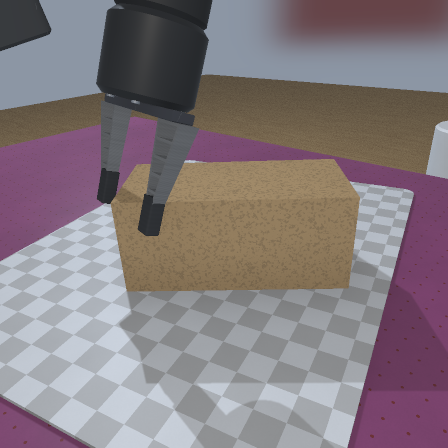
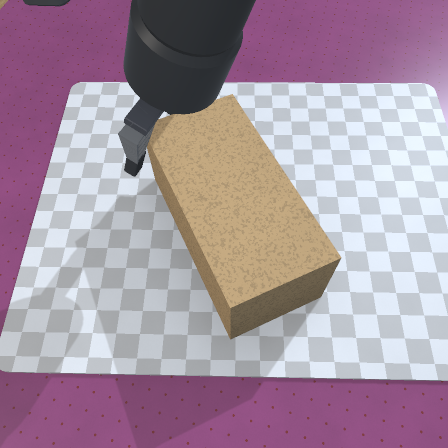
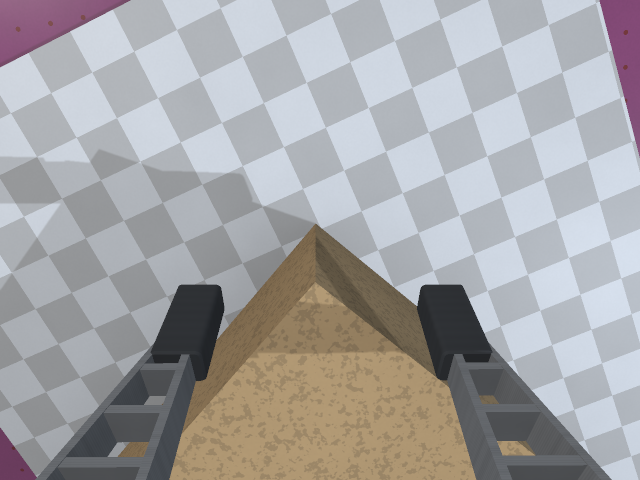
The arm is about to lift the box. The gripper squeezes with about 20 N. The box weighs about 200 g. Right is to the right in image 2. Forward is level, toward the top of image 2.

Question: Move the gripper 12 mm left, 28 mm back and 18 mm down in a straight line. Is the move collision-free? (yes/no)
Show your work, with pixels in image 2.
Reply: Path of the gripper's tip: (154, 138) to (139, 182)
Height above the table: 57 mm to 39 mm
After 6 mm, a finger hits the box at (178, 112).
Answer: no
